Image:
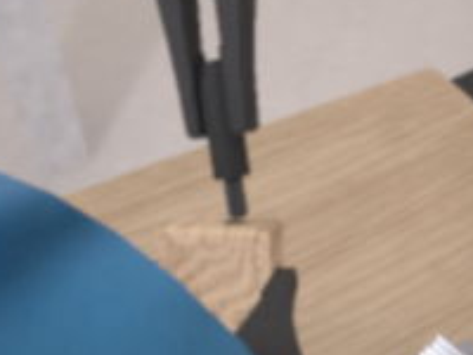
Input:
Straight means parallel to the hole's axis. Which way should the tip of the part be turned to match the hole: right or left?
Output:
Left
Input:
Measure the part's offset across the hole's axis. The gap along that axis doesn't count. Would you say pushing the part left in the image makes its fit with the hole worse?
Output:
No
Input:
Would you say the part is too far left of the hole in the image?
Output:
No
